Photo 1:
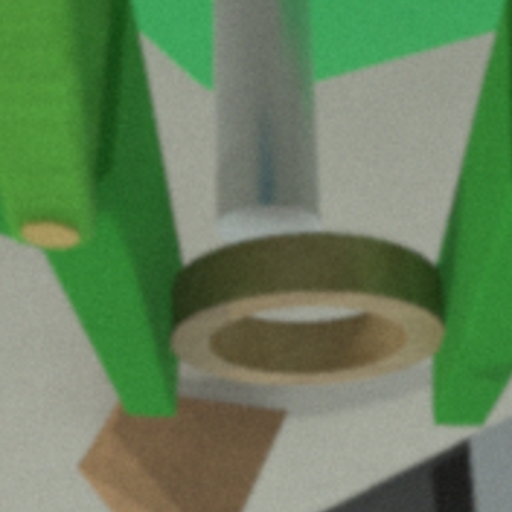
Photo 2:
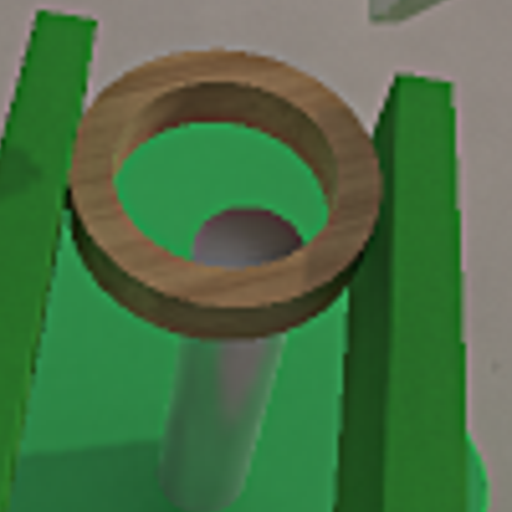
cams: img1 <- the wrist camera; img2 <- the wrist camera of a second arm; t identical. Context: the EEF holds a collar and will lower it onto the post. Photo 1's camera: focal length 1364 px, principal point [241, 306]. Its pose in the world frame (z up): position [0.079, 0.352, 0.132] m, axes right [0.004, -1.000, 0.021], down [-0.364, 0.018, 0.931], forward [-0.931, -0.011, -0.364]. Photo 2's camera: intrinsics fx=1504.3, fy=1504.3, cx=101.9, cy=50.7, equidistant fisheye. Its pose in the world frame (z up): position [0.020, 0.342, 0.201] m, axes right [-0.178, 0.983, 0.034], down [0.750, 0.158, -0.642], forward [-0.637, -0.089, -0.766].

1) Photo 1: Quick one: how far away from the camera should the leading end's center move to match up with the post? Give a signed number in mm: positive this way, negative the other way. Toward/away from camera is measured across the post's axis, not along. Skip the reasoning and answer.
0
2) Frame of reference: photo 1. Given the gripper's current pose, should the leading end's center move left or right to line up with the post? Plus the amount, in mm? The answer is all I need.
4 mm left
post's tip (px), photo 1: [268, 227]
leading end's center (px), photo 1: [305, 286]
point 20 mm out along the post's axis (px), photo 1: [273, 386]
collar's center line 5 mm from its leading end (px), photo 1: [307, 326]
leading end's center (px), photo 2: [219, 209]
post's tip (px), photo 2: [250, 254]
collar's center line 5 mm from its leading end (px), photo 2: [224, 182]
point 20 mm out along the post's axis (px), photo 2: [273, 144]
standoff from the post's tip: 8 mm
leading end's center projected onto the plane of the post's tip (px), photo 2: [212, 250]
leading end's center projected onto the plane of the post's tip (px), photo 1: [303, 225]
